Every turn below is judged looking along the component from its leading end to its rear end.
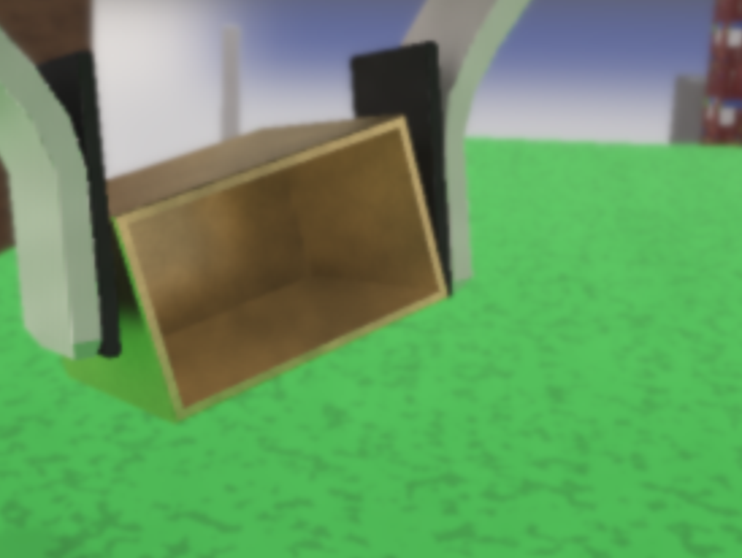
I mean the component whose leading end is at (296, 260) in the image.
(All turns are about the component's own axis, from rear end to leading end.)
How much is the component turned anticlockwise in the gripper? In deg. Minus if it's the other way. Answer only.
12.5
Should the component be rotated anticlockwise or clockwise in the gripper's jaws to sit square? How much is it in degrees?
clockwise, 12.5 degrees
